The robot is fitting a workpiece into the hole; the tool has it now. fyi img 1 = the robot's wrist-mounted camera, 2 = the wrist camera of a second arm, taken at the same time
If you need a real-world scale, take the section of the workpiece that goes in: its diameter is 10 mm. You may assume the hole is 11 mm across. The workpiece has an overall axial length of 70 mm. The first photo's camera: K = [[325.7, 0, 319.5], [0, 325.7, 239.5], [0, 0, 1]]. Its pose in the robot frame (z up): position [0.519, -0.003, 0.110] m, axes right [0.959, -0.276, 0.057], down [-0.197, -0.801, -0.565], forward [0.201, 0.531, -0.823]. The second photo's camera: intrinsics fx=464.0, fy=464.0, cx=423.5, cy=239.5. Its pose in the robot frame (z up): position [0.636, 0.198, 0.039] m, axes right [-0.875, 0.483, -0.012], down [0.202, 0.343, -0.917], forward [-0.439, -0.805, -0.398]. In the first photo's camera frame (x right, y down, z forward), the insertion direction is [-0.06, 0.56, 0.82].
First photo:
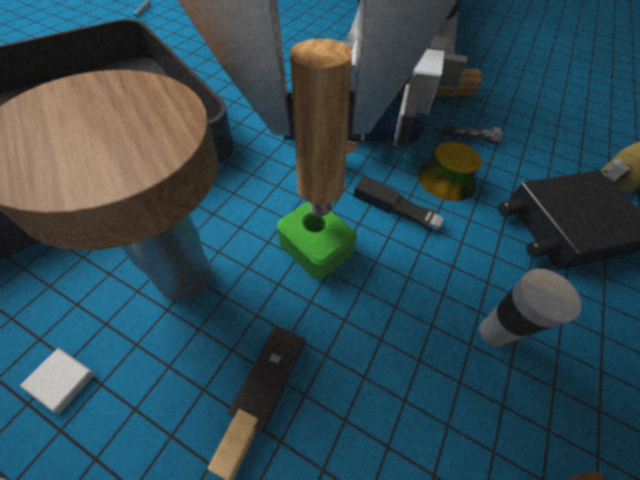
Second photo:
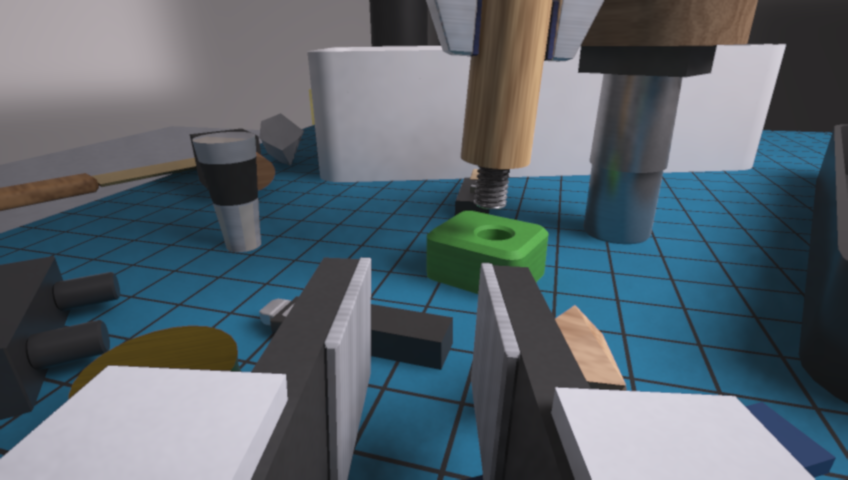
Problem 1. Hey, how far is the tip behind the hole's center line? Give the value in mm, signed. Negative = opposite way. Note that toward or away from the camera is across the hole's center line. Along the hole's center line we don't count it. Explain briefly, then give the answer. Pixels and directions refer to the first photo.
The first photo: tip at (320, 209), hole at (315, 222)
The second photo: tip at (489, 204), hole at (494, 232)
Let g be the gap along the axis, d the offset away from the first photo's camera, and s the offset to the right in the first photo
s ≈ 2.2 mm
In the first photo it looks 6.4 mm out along the axis: 0.61 g + 0.79 d - 0.01 s = 6.4
In the second photo it looks 8.6 mm out along the axis: 0.92 g - 0.36 d - 0.12 s = 8.6
Solving: g = 9.8 mm, d = 0.5 mm
Answer: 0.5
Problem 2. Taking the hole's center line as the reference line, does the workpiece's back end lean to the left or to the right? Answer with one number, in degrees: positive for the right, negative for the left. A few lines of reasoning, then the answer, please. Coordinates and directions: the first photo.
Tip at (320, 209)
50 mm back along its center line: (321, 112)
If it were straight, that would be at (329, 115)
The difference has a component of 8.8 px to the left
At about 2.9 px/mm, that's 8.8 / 2.9 = 3.0 mm
Its back end leans asin(3.0 / 50) = 3° that way, so its tip points to the right
Answer: -3
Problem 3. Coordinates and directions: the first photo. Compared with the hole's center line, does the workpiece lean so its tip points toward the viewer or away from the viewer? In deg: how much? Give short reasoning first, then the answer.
Tip at (320, 209)
50 mm back along its center line: (321, 112)
If it were straight, that would be at (329, 115)
The difference has a component of 2.8 px away from the viewer
At about 1.75 px/mm, that's 2.8 / 1.75 = 1.6 mm
Its back end leans asin(1.6 / 50) = 2° that way, so its tip points toward the viewer
Answer: Toward, 2°
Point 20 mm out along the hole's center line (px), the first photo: (317, 194)
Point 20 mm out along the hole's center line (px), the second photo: (497, 170)
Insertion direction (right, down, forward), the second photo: [0.01, 0.92, 0.40]
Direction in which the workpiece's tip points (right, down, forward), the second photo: [-0.05, 0.91, 0.42]
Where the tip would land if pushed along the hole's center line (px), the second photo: (488, 233)
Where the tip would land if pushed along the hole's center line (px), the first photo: (319, 221)
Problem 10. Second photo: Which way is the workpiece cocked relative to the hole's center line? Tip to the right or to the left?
Left
